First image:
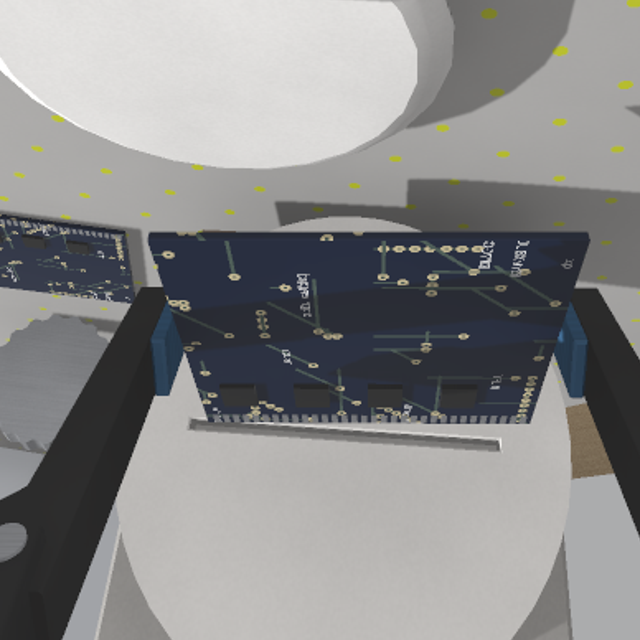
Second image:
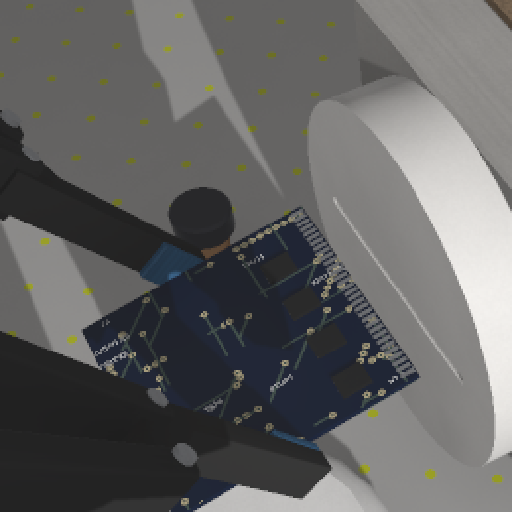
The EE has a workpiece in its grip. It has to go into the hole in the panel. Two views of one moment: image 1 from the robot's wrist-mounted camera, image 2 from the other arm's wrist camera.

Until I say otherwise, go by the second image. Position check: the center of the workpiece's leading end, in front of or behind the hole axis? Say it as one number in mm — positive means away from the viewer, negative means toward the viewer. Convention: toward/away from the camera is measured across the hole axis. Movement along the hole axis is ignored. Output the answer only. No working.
4.6
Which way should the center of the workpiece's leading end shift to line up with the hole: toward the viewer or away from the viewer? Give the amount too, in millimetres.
toward, 4.6 mm
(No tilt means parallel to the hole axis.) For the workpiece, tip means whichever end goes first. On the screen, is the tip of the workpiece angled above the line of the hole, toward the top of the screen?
Yes
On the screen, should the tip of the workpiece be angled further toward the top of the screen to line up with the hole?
No
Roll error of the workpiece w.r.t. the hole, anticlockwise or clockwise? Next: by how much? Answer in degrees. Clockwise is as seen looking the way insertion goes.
anticlockwise, 4 degrees
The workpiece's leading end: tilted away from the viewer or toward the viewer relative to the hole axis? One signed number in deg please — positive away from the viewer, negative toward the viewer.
-8
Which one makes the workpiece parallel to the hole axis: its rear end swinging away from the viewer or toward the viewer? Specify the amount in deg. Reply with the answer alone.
toward, 8 degrees
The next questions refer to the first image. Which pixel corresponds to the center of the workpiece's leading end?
[368, 419]
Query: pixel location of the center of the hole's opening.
[342, 434]
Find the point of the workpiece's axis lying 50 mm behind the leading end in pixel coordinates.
[367, 289]
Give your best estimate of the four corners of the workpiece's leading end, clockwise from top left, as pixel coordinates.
[215, 414], [522, 416], [523, 424], [214, 422]
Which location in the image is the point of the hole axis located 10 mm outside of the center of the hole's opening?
[340, 423]
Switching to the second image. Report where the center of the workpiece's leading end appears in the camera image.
[357, 286]
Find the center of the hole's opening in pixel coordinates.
[394, 285]
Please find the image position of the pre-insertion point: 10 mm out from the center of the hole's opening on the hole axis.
[358, 301]
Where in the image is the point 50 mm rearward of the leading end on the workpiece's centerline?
[180, 388]
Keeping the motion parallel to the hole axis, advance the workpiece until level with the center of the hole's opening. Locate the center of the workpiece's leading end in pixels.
[384, 275]
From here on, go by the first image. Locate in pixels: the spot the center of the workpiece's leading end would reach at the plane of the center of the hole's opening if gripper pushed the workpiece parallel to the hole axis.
[368, 427]
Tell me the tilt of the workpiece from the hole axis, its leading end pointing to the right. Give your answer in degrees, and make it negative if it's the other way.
-1
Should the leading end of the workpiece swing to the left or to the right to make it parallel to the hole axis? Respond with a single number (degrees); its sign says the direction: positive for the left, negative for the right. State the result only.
-1
